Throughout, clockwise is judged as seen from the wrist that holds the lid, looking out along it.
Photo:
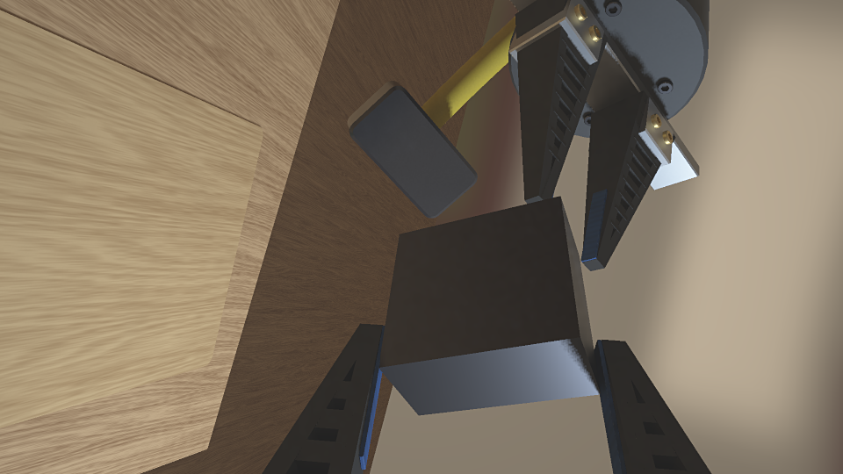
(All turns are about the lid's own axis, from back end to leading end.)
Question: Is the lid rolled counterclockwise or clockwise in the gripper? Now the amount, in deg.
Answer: 22° counterclockwise

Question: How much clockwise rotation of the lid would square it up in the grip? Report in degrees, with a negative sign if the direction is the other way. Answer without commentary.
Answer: 22
